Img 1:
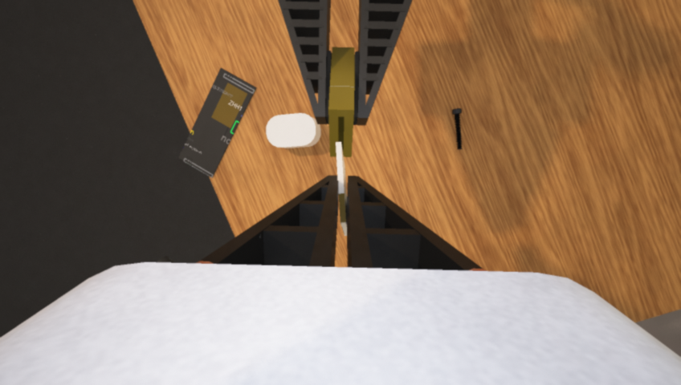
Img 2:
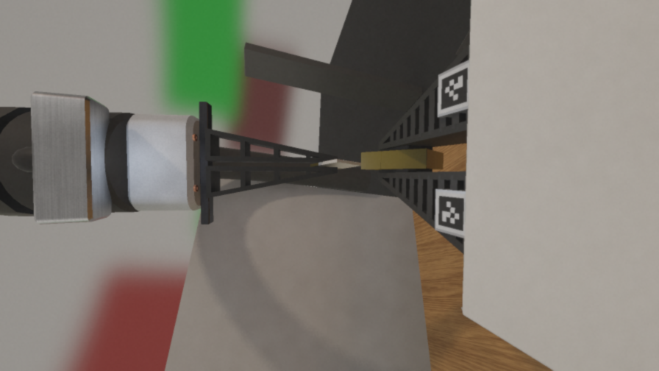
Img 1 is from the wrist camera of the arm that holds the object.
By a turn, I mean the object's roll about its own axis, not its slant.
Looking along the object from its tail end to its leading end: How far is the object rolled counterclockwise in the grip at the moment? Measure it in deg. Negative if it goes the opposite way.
4
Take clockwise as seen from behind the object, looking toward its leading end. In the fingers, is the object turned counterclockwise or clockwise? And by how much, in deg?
4 degrees counterclockwise
